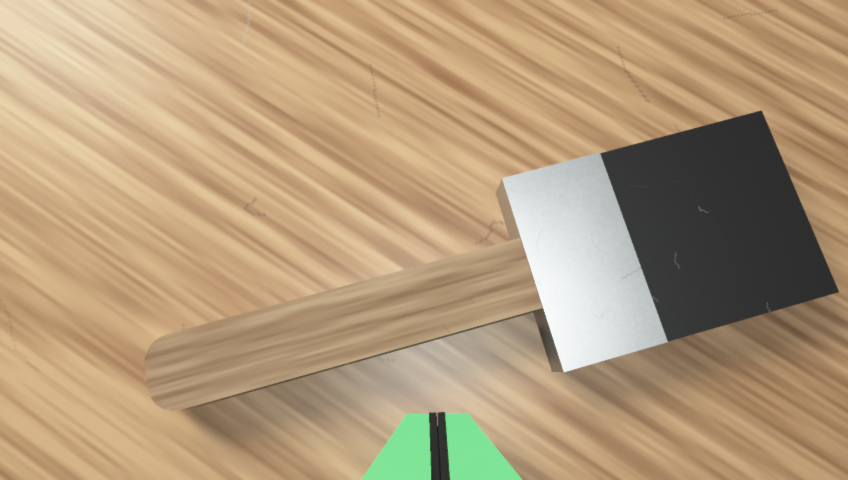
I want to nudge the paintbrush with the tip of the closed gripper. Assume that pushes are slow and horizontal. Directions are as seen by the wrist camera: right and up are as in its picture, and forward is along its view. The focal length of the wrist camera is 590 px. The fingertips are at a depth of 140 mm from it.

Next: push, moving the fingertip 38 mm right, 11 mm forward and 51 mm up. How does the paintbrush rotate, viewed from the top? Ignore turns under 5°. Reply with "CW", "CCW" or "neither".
neither

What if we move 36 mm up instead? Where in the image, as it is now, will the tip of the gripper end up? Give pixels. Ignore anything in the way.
(436, 273)
